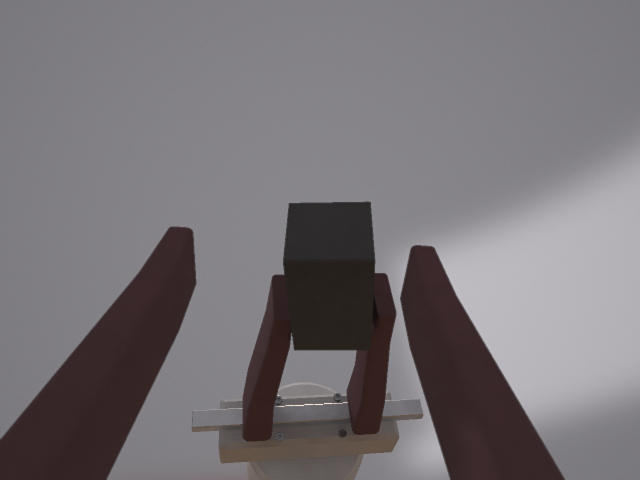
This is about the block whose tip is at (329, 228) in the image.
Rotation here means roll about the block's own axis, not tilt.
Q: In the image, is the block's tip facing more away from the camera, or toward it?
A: Toward
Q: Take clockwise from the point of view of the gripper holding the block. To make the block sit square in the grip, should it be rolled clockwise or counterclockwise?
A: Clockwise
